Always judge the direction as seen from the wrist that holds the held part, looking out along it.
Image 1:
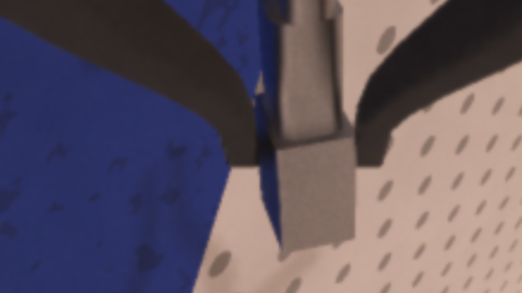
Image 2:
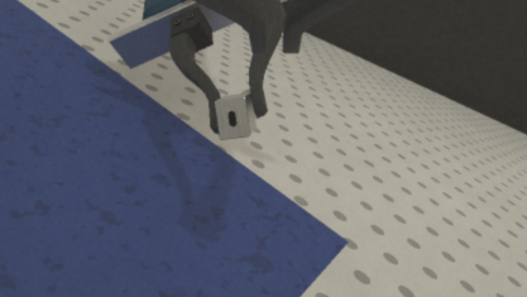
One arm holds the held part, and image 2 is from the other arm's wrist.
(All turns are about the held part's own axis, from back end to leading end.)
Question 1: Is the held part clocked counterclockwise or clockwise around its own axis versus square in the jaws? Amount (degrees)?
counterclockwise, 15°

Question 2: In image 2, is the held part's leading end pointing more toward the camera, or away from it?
toward

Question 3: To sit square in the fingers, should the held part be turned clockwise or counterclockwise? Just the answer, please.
clockwise
